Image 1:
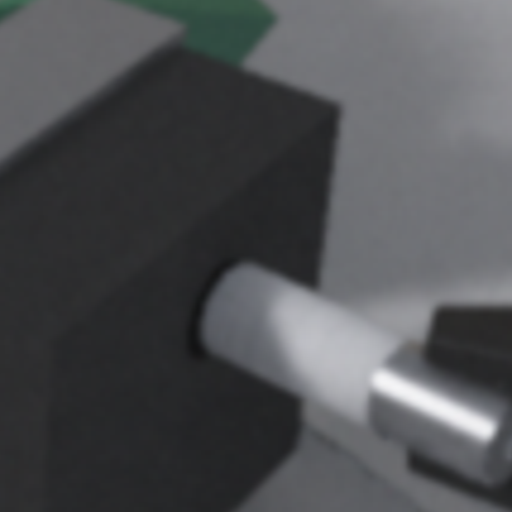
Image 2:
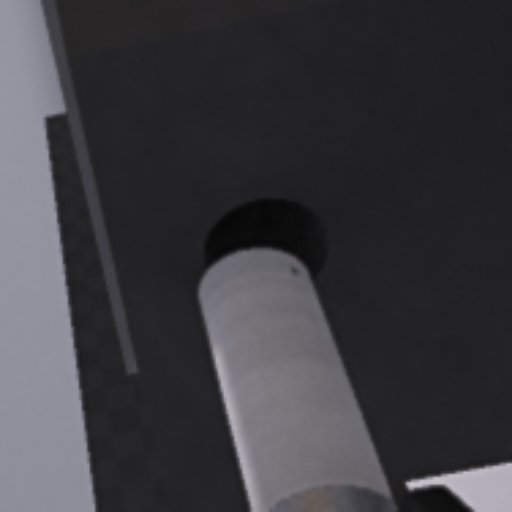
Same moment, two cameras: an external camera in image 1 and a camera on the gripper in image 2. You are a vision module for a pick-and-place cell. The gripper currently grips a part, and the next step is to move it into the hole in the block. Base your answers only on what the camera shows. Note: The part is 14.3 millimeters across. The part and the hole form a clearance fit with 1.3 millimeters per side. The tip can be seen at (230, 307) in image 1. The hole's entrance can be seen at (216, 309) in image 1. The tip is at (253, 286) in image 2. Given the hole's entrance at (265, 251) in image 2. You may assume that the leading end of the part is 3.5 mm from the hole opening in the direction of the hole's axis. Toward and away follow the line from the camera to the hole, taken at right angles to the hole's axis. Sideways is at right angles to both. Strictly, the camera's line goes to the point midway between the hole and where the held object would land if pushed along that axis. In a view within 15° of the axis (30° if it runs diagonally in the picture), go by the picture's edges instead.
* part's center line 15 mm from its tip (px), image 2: (286, 392)

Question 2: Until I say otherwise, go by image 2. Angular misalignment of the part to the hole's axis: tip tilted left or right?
right
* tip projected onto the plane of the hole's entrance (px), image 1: (210, 299)
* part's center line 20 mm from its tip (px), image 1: (338, 359)
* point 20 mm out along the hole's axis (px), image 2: (317, 373)
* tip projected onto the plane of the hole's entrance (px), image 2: (246, 267)

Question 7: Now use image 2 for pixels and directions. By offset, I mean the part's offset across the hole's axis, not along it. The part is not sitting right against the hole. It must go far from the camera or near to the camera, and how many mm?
Near to the camera, by 1 mm.

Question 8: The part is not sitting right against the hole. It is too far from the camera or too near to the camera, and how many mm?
Too far from the camera, by 1 mm.

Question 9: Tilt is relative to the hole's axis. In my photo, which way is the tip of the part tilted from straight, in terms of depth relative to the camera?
Toward the camera

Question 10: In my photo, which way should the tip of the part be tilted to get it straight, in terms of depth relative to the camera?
Away from the camera
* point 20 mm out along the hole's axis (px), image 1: (331, 357)
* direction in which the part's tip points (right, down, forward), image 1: [-0.73, -0.39, 0.57]
